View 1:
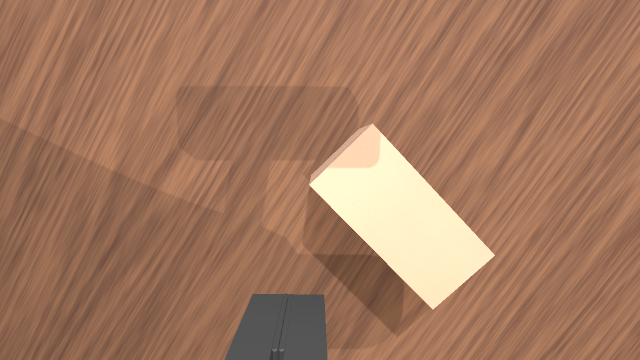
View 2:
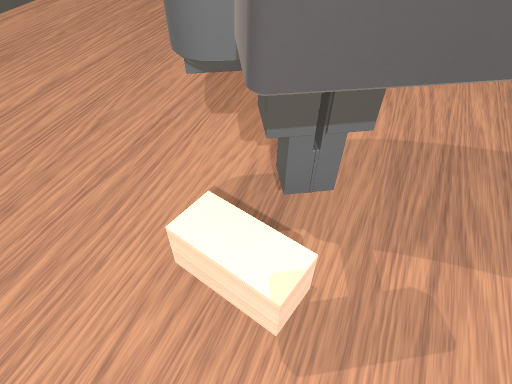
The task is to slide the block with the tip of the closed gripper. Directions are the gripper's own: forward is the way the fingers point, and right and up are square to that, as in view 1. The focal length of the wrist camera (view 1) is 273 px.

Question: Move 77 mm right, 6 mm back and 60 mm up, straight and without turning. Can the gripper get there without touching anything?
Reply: No

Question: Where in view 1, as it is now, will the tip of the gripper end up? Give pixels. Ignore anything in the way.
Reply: [508, 173]
